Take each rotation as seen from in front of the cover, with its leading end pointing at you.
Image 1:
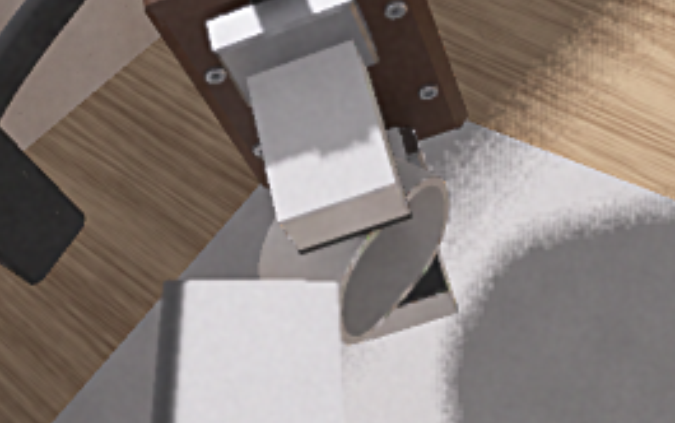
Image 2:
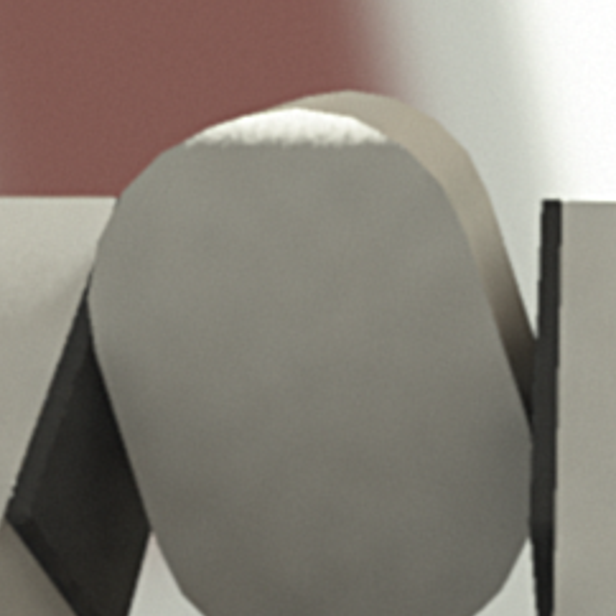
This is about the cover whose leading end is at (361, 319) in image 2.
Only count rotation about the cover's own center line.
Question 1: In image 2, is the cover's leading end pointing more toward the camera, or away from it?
away
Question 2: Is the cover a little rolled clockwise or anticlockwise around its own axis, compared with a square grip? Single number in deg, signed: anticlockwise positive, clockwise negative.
-18
